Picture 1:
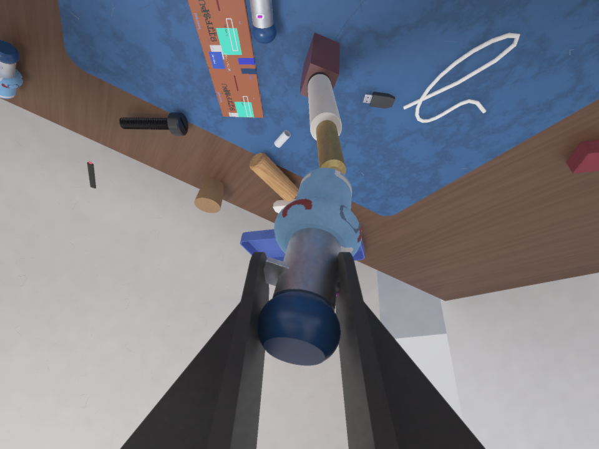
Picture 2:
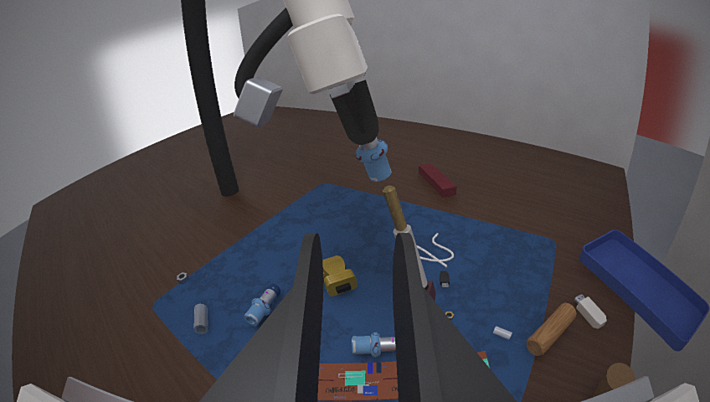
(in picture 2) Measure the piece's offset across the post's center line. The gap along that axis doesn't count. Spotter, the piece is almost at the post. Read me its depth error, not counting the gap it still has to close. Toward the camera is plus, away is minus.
+3.9 mm
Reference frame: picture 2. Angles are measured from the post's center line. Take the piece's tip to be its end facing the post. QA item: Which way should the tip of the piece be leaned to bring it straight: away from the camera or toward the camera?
The tip should be leaned 10° toward the camera.
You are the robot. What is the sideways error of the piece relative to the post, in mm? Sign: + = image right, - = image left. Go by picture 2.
-2.6 mm
